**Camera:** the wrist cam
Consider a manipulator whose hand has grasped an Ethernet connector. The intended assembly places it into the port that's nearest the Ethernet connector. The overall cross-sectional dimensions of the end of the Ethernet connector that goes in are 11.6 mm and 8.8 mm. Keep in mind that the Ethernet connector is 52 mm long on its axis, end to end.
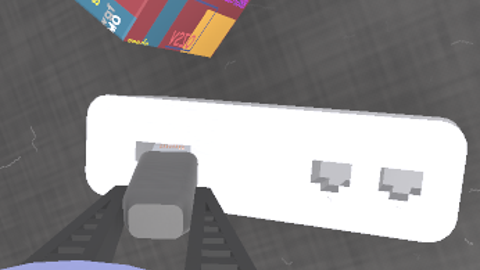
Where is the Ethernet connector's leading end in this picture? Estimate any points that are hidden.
[172, 154]
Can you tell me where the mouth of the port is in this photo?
[151, 152]
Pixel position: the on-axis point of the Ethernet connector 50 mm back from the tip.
[156, 218]
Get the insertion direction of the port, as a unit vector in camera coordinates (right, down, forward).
[0.36, -0.15, 0.92]
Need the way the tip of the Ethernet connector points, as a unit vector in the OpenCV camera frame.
[0.02, -0.38, 0.93]
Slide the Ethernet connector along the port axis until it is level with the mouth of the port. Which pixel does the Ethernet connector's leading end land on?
[185, 151]
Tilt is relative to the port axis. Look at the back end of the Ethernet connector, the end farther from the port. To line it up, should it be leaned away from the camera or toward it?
Away
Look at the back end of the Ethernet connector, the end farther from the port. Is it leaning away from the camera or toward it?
Toward it
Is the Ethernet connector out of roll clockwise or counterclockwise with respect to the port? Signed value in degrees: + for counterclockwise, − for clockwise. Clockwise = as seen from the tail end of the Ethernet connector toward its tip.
1
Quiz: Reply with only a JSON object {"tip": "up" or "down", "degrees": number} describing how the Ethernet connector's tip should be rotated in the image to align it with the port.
{"tip": "down", "degrees": 17}
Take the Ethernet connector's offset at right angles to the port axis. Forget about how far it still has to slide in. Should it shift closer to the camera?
No
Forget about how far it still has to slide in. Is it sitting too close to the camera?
Yes
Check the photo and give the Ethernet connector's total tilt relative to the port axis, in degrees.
24°
